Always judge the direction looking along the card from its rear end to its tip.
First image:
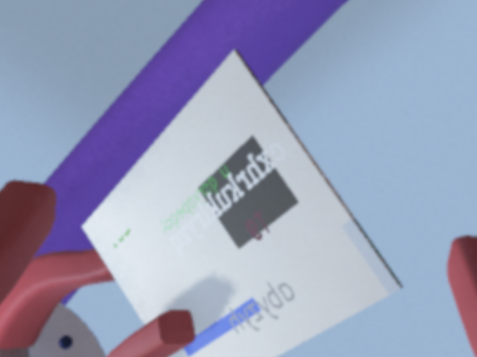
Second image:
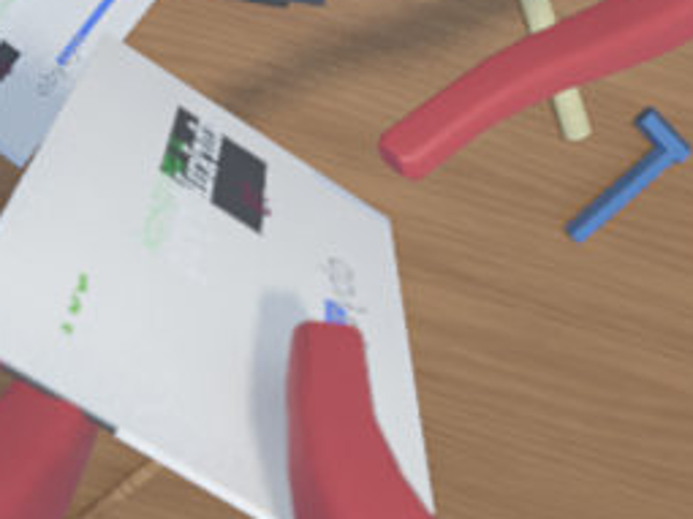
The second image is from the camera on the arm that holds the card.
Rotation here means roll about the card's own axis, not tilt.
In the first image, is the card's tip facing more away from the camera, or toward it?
Toward
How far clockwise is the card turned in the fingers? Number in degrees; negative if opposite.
27.7
